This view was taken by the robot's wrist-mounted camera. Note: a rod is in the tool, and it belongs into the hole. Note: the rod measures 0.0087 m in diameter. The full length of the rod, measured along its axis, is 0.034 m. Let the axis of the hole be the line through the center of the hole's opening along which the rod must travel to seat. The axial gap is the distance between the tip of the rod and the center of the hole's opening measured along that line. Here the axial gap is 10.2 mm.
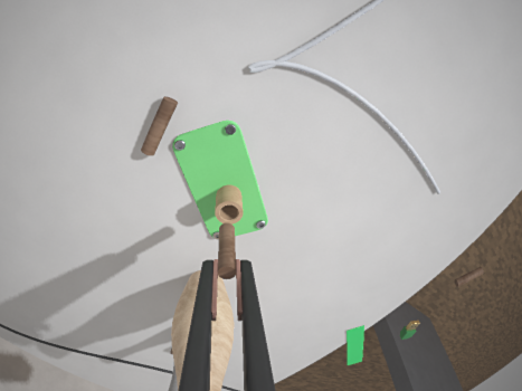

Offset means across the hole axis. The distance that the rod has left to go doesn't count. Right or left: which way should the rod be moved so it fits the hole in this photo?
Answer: right

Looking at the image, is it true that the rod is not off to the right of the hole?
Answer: Yes

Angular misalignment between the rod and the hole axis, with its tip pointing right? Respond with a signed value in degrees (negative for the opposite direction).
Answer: 0

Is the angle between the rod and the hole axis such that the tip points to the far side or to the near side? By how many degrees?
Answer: 0°

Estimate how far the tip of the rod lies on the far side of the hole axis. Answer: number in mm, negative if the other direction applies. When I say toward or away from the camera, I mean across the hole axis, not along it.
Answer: +4

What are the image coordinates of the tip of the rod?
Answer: [226, 229]

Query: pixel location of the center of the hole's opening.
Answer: [229, 213]

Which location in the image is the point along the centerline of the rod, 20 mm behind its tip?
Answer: [226, 253]

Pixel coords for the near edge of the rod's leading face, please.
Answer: [226, 222]

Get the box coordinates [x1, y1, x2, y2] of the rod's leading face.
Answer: [219, 222, 234, 235]

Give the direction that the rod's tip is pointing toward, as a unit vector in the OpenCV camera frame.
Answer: [0.00, -0.54, 0.84]

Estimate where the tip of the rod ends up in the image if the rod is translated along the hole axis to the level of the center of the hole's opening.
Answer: [226, 218]

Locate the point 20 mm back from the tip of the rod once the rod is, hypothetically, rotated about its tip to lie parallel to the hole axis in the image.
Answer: [226, 253]
